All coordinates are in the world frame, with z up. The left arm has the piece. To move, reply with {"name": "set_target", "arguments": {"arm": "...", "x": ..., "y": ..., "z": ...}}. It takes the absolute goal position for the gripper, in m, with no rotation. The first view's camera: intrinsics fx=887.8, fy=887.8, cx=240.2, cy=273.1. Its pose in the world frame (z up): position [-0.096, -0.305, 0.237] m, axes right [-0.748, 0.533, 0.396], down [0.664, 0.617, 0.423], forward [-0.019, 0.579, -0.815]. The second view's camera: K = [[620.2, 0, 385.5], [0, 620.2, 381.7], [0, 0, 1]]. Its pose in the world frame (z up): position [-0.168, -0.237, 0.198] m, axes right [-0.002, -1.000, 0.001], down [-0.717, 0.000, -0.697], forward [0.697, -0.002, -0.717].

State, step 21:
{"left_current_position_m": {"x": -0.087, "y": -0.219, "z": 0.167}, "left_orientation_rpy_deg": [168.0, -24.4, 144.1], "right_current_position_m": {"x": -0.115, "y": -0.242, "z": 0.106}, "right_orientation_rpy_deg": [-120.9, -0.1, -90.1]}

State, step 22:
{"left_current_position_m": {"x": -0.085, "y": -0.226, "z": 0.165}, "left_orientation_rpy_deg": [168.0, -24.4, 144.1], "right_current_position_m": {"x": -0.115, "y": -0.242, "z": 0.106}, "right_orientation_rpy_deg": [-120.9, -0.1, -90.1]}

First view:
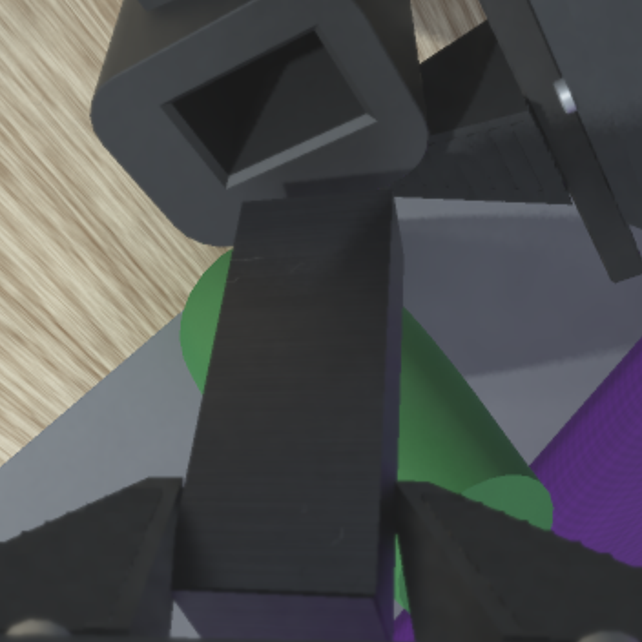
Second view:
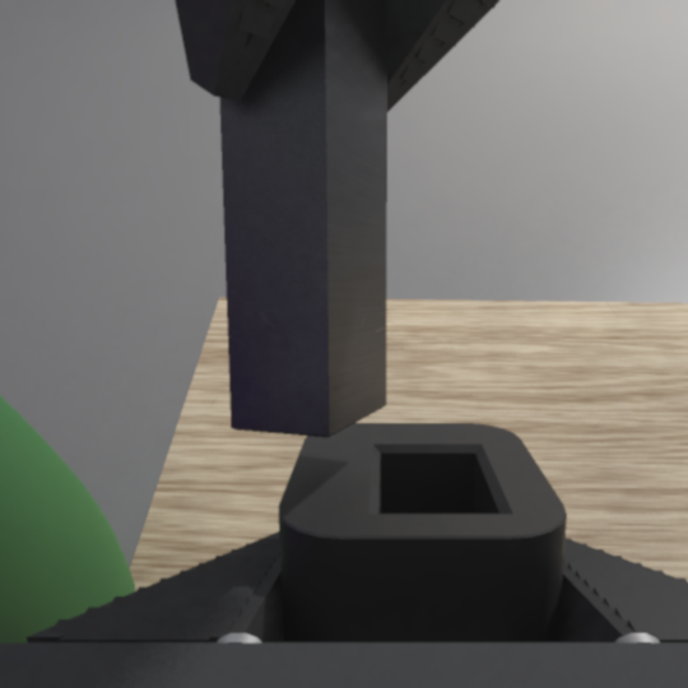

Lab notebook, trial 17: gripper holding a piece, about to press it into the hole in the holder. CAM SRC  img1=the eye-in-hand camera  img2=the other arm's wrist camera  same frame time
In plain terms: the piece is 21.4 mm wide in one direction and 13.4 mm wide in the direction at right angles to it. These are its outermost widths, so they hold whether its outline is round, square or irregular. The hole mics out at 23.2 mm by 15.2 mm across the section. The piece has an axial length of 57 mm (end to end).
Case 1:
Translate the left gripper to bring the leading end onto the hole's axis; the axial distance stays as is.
{"name": "set_target", "arguments": {"arm": "left", "x": -0.085, "y": -0.242, "z": 0.165}}
